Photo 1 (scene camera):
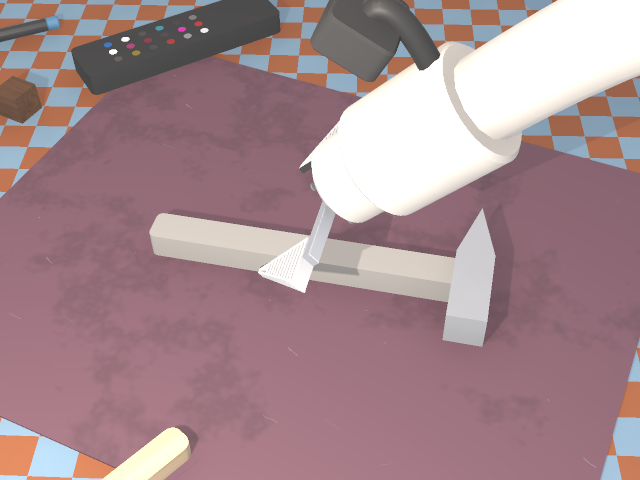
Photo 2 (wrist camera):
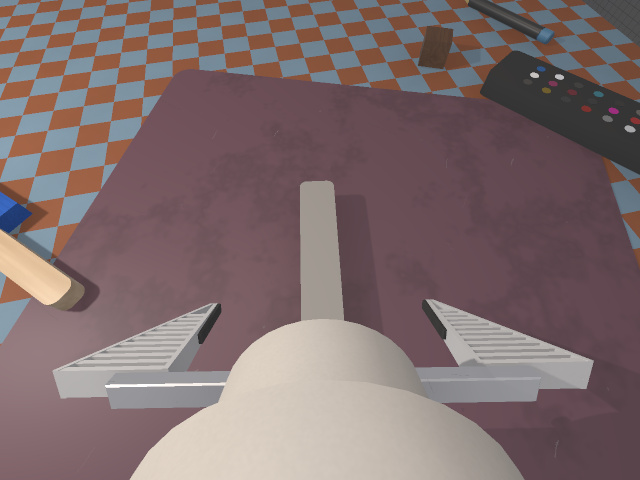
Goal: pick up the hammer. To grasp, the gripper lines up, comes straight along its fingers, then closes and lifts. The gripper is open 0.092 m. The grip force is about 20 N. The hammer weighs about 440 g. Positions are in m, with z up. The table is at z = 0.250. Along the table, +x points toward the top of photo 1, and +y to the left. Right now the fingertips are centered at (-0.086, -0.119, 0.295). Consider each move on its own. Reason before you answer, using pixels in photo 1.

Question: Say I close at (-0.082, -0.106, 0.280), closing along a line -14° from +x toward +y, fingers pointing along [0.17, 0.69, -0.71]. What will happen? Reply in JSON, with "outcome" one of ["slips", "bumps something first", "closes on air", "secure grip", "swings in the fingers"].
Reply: Open fingertips: (242, 280) and (282, 183)
Their height above the table: 0.030 m
Way in: clear.
Between the pads: nothing. They close 0.014 m to the side of it.
Answer: {"outcome": "closes on air"}

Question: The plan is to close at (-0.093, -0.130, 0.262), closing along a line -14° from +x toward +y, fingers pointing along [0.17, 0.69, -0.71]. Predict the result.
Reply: Open fingertips: (281, 311) and (316, 212)
Their height above the table: 0.012 m
Way in: clear.
The fingers overlap it by 0.012 m from their tips.
Width at the pads: 0.022 m
Once gripped, the pads press on it about 5° from head-on.
Weight: about 440 g
Center of mass: (449, 280)
That's more twist than the pads can resist.
Answer: It swings in the fingers, since they grip too far from its center of mass.

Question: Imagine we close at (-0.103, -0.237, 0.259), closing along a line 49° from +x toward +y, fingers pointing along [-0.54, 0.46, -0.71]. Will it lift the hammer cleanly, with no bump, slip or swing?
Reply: Open fingertips: (404, 239) and (518, 305)
Their height above the table: 0.009 m
Way in: clear.
The fingers overlap it by 0.025 m from their tips.
Width at the pads: 0.033 m
Once gripped, the pads press on it about 5° from head-on.
Weight: about 440 g
Center of mass: (449, 280)
The pads can hold that.
Answer: Yes
